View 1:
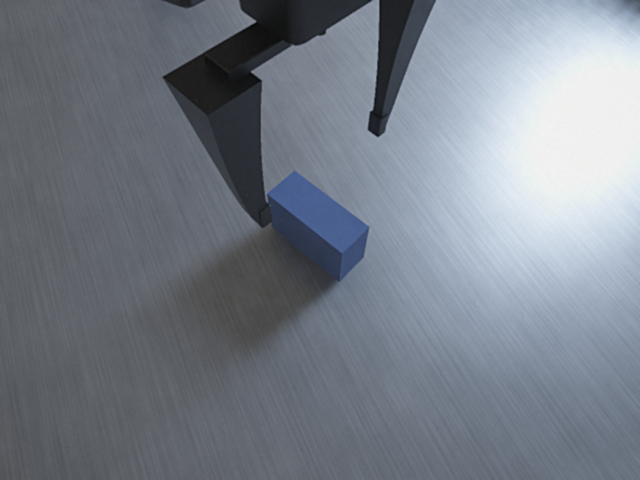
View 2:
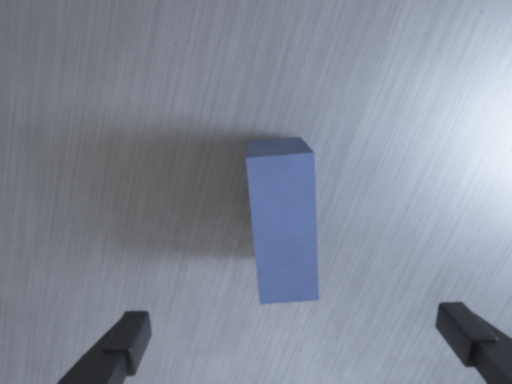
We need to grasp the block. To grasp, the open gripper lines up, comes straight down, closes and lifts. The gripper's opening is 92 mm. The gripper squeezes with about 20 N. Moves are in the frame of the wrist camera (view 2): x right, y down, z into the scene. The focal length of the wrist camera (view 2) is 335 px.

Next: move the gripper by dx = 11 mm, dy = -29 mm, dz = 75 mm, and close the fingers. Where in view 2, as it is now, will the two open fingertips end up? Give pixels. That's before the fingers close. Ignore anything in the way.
(213, 216) and (381, 211)

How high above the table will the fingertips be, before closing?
17 mm

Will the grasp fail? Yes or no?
No
